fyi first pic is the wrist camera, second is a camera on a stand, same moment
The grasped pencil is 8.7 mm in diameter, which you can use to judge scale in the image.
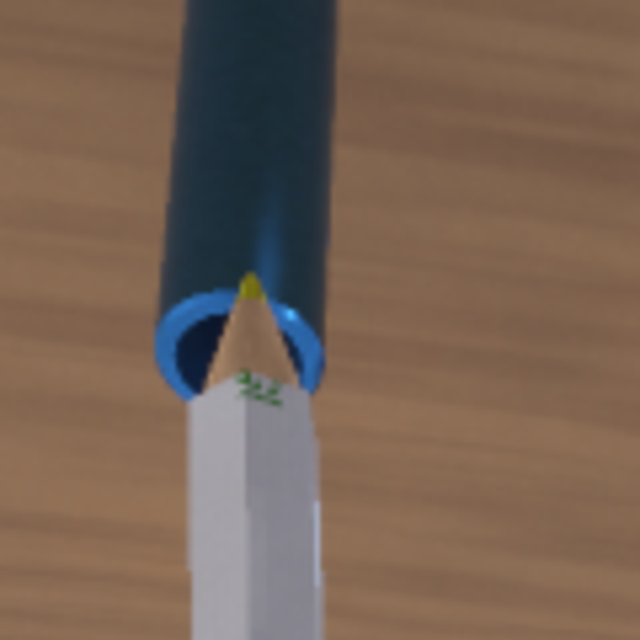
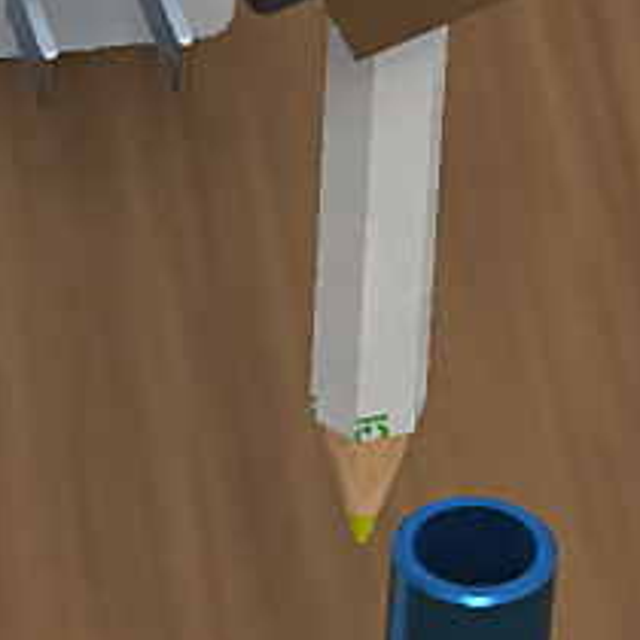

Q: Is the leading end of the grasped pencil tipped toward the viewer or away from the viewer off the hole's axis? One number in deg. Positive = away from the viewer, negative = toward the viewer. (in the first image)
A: 0
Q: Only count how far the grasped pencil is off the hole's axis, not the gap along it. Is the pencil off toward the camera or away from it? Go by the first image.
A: toward
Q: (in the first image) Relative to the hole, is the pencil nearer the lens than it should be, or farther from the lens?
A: Nearer
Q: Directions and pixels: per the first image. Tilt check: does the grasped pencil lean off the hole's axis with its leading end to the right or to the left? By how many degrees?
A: 4 degrees left
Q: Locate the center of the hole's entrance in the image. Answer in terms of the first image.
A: (239, 363)
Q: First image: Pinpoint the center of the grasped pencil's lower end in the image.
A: (251, 278)
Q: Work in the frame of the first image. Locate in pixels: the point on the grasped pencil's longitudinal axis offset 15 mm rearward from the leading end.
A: (255, 462)
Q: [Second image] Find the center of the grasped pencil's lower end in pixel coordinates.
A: (360, 539)
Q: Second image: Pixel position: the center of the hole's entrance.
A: (475, 546)
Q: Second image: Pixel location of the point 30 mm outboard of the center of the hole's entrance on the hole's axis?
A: (501, 220)
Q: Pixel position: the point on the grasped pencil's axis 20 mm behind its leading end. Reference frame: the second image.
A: (372, 312)
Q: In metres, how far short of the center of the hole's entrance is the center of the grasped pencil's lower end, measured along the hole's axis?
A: 0.0007 m
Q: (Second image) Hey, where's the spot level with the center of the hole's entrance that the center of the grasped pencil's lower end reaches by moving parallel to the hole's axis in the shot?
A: (360, 546)
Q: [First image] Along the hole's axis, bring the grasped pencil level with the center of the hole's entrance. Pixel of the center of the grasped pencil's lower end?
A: (251, 270)
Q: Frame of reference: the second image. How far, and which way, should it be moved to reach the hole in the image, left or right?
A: 8.3 mm right
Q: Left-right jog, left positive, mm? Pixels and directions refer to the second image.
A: -8.3 mm
